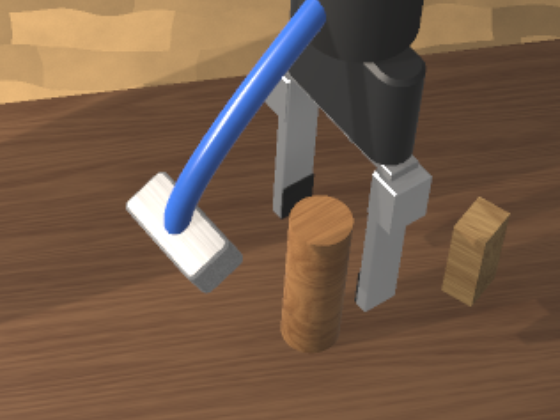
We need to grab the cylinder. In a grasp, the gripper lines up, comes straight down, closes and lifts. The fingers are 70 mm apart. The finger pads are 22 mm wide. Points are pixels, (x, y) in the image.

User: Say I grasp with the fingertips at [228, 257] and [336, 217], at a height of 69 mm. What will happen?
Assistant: It slips out as the fingers close.
